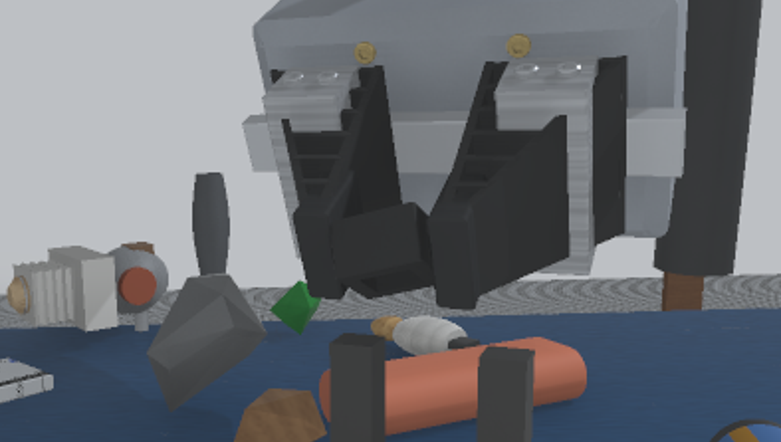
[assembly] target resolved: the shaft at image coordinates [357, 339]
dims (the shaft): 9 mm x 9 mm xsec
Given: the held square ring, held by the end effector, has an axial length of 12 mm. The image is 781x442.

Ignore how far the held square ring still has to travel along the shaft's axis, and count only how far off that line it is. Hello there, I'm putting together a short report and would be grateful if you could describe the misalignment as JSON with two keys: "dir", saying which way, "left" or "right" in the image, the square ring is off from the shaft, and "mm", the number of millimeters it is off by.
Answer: {"dir": "right", "mm": 7}

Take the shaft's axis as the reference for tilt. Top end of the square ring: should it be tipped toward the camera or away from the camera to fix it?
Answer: toward

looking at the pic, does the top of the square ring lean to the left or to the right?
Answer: left

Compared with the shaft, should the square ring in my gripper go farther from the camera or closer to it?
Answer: It should go farther from the camera.
